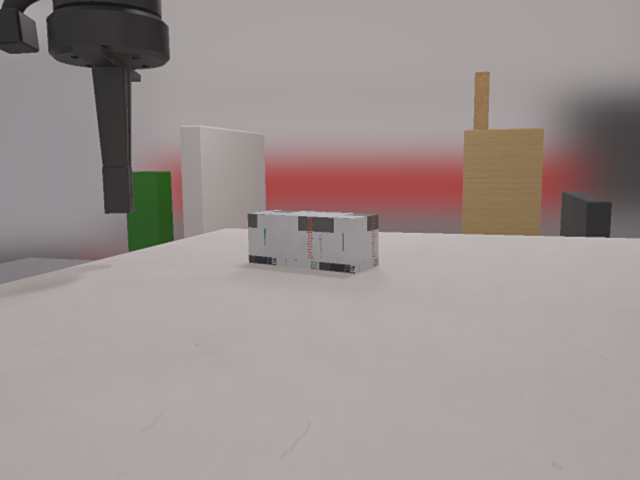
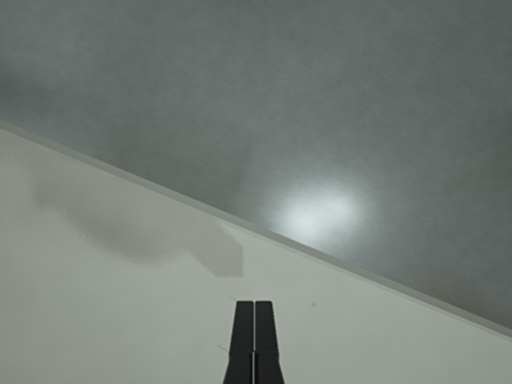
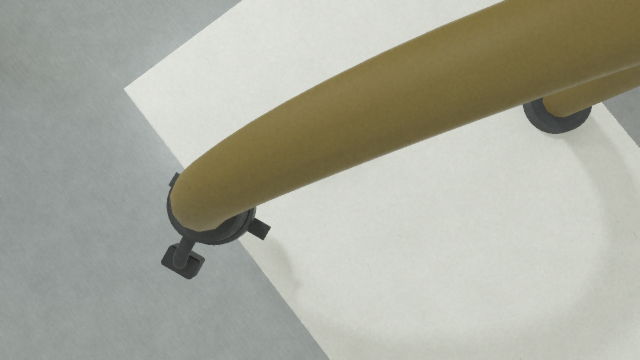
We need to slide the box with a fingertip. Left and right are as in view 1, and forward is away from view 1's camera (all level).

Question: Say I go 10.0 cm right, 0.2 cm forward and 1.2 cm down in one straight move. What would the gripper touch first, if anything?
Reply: The box
